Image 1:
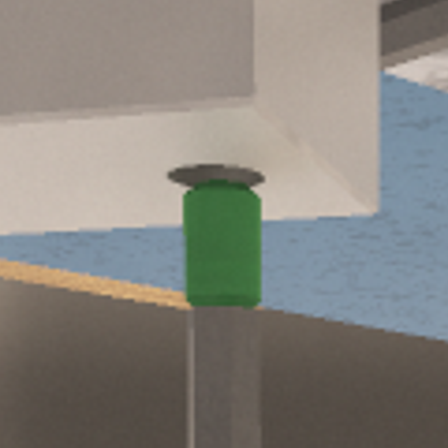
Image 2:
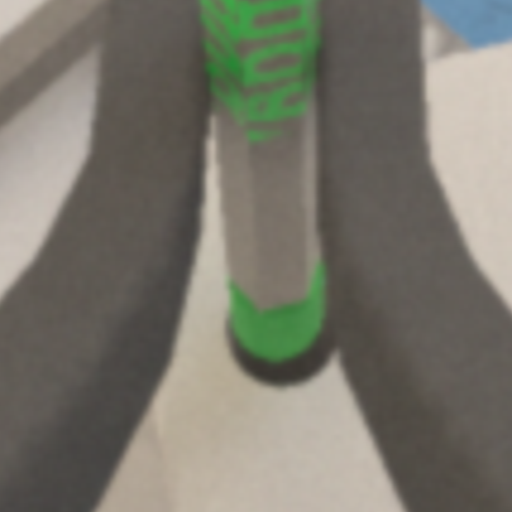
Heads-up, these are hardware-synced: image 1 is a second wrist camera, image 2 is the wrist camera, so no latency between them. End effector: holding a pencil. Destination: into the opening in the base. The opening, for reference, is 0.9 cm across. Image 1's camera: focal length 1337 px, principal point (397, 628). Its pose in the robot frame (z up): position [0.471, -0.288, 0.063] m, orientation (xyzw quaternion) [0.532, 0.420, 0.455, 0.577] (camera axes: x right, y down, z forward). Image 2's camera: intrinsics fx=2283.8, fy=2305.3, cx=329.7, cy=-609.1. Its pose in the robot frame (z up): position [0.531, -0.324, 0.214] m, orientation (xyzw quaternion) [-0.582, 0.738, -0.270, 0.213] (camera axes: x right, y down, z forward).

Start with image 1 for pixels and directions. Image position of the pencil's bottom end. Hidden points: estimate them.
(222, 186)
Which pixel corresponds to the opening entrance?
(215, 177)
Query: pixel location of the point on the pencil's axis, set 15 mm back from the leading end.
(223, 350)
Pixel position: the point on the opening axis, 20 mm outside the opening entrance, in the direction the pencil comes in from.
(218, 396)
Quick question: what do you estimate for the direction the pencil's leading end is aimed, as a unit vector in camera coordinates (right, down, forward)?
[0.00, -1.00, -0.08]
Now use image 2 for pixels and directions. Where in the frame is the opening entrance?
(283, 327)
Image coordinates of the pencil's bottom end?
(276, 315)
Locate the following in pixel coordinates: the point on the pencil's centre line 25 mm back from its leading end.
(270, 192)
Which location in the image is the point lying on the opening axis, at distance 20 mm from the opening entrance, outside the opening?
(278, 232)
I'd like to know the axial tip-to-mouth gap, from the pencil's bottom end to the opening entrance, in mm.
1
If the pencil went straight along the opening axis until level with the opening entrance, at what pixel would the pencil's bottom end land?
(277, 318)
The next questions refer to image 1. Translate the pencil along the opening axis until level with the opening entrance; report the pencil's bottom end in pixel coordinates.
(221, 179)
